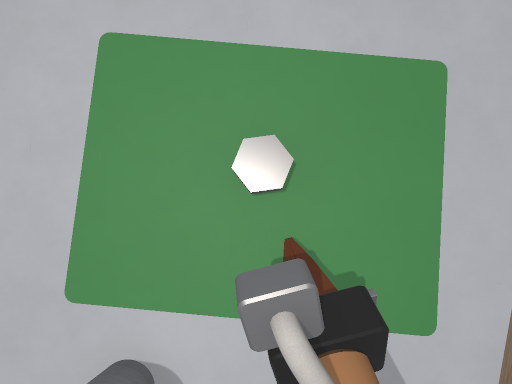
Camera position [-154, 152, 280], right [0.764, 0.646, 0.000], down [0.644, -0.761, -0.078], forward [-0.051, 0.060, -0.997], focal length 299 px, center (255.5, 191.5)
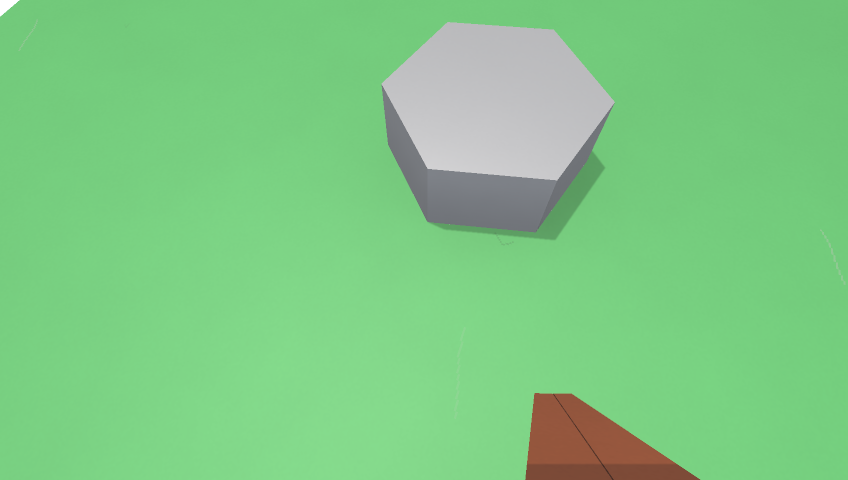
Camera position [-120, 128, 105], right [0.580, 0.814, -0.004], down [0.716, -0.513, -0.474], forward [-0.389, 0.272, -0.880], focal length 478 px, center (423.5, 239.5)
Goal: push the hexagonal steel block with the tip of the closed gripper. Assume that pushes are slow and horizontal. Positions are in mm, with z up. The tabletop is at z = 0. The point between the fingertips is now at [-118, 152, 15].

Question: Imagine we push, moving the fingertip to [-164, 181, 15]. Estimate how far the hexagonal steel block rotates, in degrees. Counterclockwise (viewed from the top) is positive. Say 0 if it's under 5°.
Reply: 0
